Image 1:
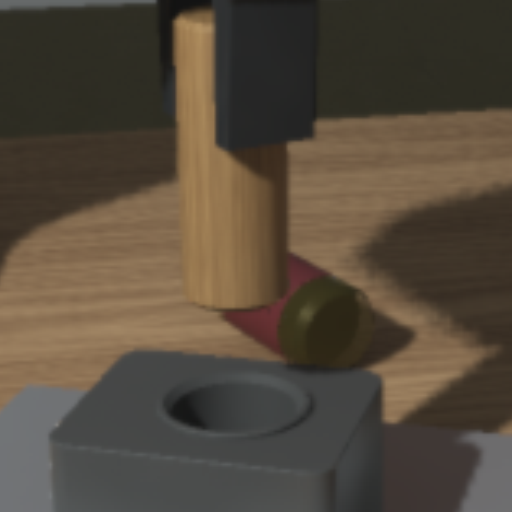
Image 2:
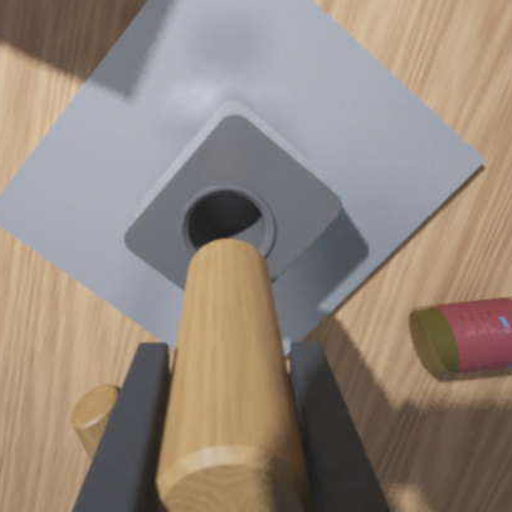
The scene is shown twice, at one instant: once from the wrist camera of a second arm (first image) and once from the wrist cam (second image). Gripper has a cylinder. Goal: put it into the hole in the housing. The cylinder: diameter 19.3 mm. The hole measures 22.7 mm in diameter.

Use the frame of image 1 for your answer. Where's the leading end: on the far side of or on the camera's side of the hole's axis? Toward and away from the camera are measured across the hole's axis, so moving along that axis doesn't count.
Far side
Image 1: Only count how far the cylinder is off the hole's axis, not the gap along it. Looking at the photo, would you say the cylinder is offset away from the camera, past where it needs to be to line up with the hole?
Yes
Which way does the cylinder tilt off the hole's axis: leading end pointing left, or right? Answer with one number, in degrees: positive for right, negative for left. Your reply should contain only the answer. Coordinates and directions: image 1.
0
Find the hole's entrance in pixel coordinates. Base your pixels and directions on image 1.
[233, 400]
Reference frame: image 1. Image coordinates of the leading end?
[236, 294]
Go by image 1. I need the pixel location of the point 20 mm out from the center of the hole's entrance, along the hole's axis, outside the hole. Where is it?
[231, 297]
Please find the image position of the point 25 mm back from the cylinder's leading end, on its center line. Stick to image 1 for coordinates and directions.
[233, 160]
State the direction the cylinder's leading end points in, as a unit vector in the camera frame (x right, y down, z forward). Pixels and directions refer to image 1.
[0.00, 0.96, 0.27]
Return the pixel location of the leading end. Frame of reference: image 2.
[228, 273]
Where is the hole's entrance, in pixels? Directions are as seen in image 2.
[226, 231]
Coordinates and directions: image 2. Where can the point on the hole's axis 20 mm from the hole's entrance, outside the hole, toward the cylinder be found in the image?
[226, 269]
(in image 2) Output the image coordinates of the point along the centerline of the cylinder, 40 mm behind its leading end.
[230, 431]
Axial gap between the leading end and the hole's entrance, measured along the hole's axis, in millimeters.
20.1 mm
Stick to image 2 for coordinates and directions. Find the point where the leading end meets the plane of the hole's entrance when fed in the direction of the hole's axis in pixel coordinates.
[228, 234]
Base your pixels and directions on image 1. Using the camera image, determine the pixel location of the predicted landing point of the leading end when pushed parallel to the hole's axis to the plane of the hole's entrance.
[238, 398]
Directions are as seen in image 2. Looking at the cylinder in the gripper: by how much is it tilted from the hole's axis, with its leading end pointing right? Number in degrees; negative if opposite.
0
